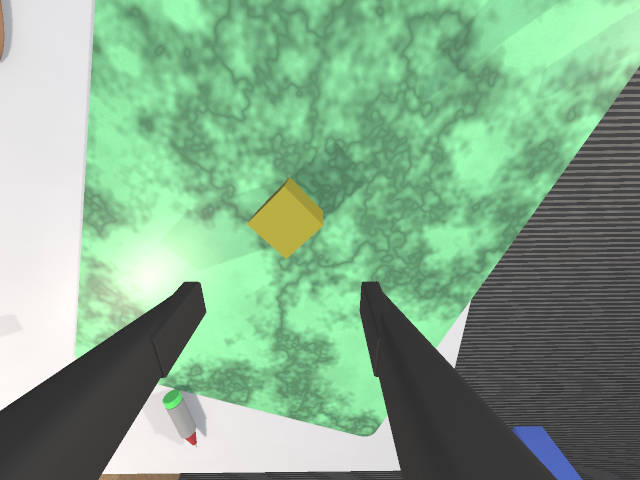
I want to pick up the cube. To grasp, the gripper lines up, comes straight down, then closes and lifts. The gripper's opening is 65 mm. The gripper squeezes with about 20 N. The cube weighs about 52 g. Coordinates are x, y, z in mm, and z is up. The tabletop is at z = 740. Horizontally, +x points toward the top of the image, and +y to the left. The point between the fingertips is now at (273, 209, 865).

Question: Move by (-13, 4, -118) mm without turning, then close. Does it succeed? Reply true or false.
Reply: false

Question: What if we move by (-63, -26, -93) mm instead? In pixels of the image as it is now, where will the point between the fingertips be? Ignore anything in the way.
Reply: (332, 296)

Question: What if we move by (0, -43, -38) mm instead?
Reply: (368, 257)

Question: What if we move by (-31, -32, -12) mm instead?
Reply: (352, 334)

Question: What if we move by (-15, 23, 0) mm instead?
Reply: (231, 327)
